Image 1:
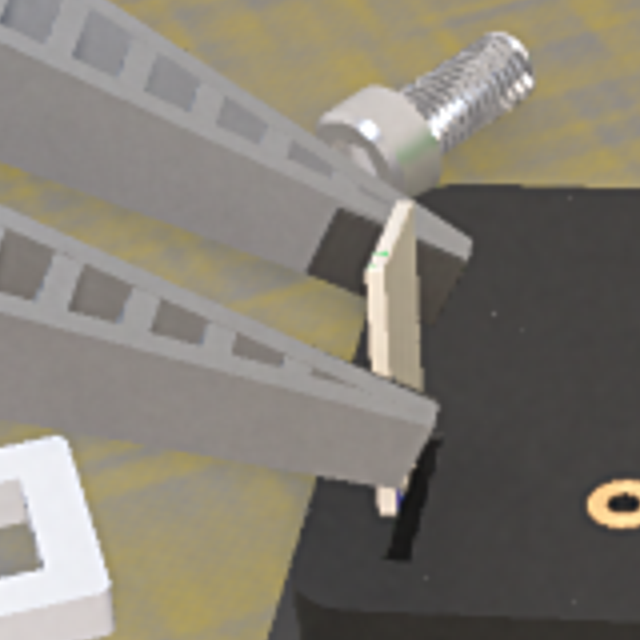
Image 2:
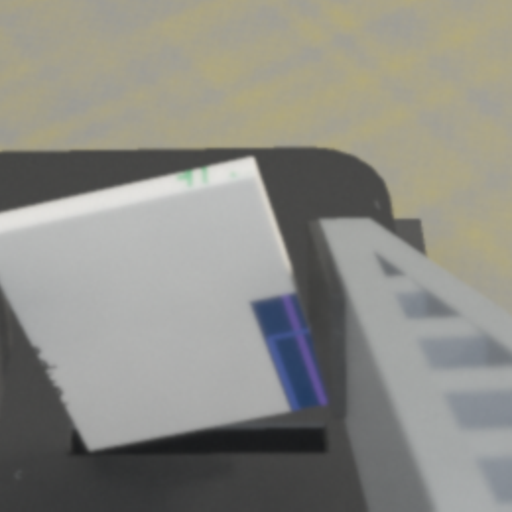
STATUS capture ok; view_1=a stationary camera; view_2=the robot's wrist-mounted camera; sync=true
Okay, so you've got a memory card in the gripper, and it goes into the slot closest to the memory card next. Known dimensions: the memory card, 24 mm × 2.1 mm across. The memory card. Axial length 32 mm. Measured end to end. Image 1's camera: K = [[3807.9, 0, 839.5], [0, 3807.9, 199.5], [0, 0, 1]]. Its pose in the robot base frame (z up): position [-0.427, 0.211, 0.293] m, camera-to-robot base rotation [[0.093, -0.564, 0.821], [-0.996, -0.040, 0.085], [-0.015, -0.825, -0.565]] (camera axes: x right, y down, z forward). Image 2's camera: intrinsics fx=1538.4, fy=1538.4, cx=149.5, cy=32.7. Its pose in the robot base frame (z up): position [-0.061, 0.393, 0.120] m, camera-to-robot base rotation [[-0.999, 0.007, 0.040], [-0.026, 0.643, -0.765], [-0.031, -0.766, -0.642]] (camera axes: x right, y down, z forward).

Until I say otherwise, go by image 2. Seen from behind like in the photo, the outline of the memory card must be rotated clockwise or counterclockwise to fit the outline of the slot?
clockwise
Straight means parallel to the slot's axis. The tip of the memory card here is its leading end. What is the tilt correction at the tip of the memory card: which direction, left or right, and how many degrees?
Left, 14°
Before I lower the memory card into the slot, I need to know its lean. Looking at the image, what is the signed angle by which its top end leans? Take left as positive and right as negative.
14°
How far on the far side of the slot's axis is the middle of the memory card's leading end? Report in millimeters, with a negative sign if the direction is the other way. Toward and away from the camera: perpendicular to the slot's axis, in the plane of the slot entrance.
-0.9
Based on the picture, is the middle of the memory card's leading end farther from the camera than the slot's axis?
no
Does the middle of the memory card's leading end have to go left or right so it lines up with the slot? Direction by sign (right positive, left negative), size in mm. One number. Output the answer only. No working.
-1.2
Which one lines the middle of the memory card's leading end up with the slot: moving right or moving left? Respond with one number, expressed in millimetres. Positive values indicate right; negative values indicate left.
-1.2
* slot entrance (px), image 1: (414, 496)
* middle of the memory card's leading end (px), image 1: (402, 474)
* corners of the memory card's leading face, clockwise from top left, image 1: (408, 435), (424, 435), (396, 514), (379, 514)
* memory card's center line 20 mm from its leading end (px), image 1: (395, 325)
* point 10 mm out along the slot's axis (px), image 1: (407, 433)
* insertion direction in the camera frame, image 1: [0.02, 0.82, 0.56]
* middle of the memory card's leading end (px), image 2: (209, 418)
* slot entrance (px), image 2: (197, 438)
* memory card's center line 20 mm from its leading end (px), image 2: (152, 287)
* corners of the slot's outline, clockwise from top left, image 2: (71, 427), (323, 425), (325, 450), (70, 452)
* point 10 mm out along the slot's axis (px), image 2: (196, 375)
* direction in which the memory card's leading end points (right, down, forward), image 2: [0.28, 0.73, 0.62]
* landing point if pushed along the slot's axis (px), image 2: (210, 446)
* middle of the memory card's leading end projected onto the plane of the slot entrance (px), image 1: (405, 502)
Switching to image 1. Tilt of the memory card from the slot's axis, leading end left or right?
left
